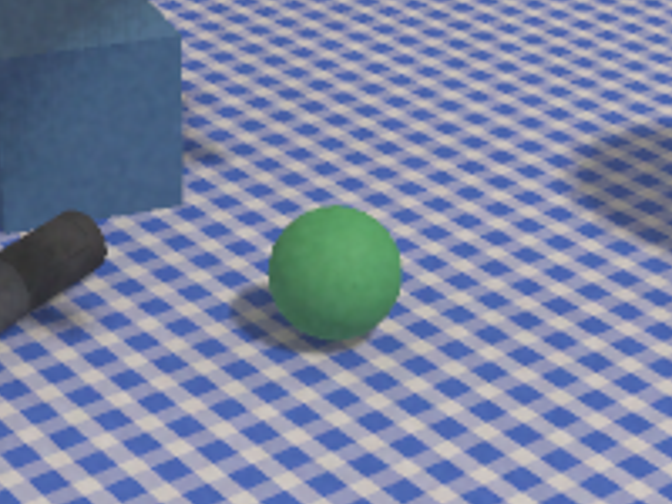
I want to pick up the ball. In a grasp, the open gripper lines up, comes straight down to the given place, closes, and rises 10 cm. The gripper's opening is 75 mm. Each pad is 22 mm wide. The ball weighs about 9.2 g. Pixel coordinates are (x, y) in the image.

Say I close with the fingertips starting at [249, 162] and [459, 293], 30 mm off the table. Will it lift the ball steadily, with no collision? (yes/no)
no
